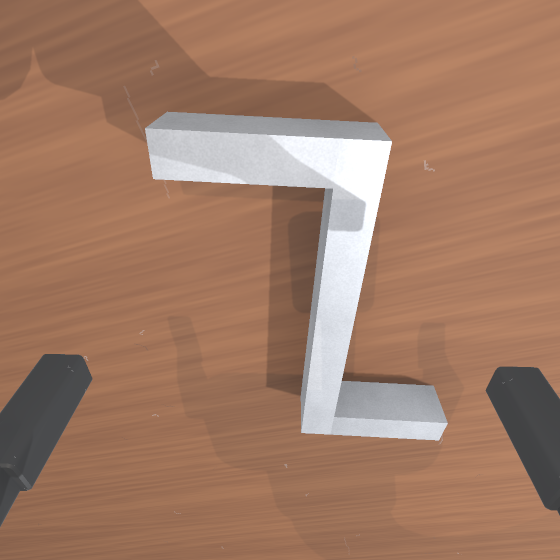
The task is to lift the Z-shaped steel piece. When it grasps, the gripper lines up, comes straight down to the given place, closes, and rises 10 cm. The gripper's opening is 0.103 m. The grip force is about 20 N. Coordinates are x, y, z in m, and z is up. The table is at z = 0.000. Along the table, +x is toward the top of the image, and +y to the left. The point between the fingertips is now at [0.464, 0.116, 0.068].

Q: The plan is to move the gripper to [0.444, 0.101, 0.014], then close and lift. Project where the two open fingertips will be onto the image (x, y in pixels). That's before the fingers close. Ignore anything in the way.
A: [200, 298] and [454, 304]

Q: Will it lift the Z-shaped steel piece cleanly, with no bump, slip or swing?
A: Yes.
